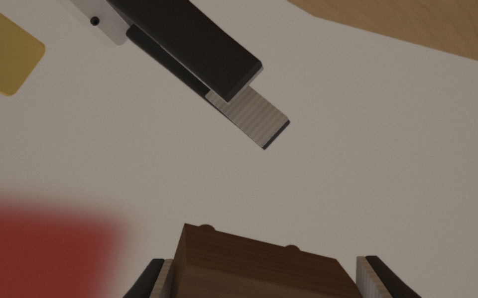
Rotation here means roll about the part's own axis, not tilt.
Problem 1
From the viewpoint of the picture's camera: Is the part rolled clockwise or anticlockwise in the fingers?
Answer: clockwise

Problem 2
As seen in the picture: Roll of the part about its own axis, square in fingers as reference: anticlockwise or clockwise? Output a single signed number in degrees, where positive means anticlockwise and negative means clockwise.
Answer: -18

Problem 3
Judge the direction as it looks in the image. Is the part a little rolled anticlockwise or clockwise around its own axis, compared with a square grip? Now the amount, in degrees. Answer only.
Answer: clockwise, 18°

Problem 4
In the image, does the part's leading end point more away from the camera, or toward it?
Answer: away
